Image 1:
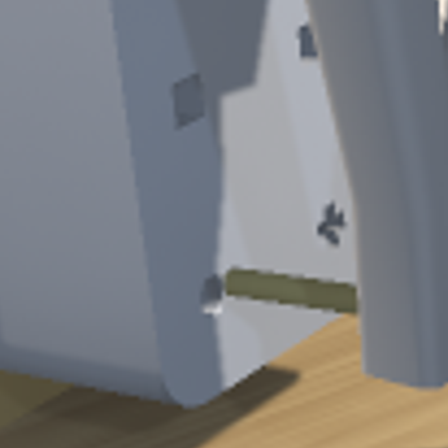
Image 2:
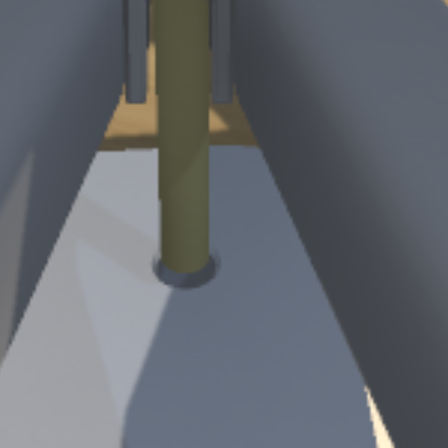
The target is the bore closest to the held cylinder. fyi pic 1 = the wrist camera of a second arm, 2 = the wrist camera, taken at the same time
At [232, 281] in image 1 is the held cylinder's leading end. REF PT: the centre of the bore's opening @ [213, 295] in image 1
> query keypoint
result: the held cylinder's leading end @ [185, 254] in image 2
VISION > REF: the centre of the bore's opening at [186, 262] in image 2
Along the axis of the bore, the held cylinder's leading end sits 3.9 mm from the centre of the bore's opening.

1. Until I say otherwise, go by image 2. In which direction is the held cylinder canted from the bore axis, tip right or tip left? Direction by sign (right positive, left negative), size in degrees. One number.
-1
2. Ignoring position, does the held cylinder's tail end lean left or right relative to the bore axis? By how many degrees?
right, 1 degree
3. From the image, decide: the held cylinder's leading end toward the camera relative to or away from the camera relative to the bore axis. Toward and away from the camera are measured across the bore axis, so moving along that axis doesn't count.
toward
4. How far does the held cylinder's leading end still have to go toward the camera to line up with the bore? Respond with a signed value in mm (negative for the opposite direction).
-2.8
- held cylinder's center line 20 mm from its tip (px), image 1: [338, 297]
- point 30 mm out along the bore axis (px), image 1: [374, 321]
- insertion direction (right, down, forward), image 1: [-0.82, -0.12, 0.56]
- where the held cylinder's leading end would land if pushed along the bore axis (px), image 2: [186, 285]
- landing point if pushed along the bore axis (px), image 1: [211, 278]
